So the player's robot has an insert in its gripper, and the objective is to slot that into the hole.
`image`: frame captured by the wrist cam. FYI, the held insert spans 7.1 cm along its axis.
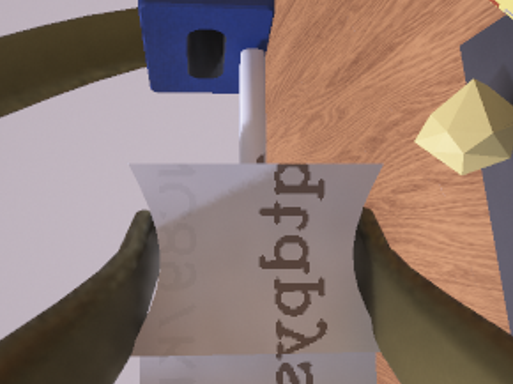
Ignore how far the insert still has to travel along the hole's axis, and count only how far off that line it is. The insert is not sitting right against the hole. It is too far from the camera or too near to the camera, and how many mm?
Too far from the camera, by 1.4 mm.
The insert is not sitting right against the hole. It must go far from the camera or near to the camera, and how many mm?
Near to the camera, by 1.4 mm.
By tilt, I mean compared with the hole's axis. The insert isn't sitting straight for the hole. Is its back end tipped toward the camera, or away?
Away
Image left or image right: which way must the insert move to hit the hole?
Image left
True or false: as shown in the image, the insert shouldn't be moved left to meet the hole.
False
